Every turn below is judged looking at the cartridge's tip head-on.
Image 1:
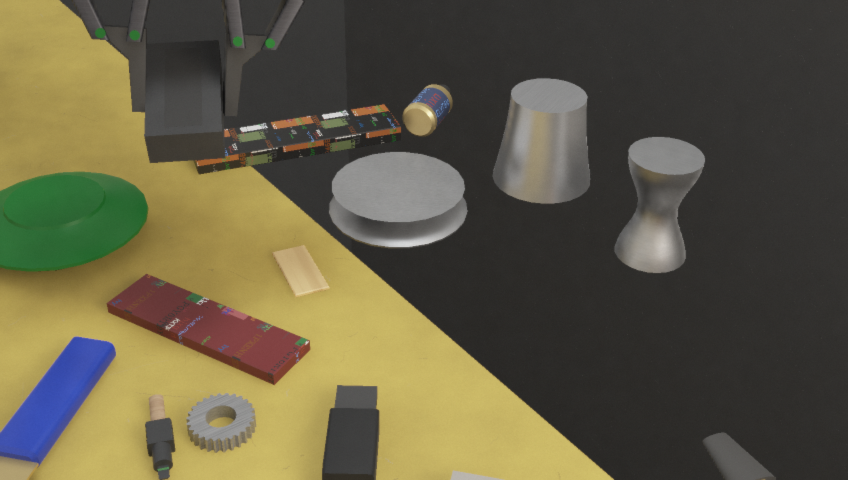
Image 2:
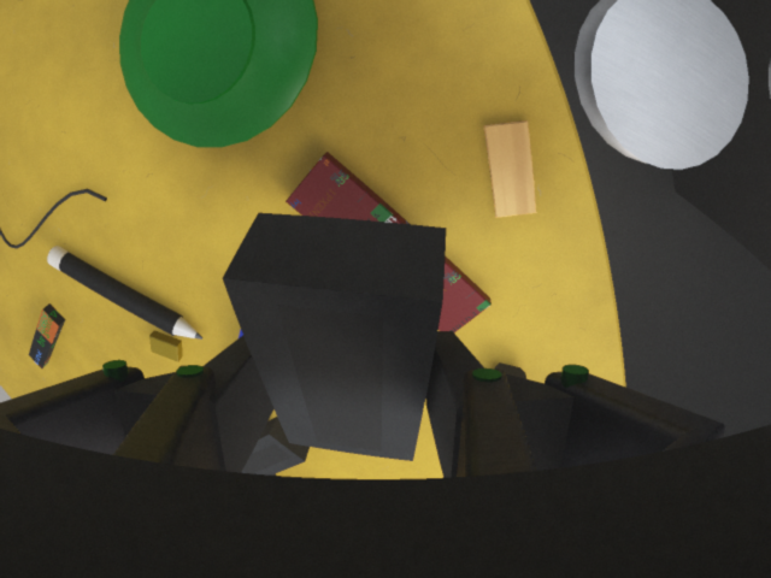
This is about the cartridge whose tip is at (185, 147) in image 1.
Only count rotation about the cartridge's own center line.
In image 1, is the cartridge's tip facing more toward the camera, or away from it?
Toward
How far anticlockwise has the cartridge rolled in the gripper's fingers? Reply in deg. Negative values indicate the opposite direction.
8
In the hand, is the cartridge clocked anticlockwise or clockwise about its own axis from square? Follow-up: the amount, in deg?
Anticlockwise, 8°
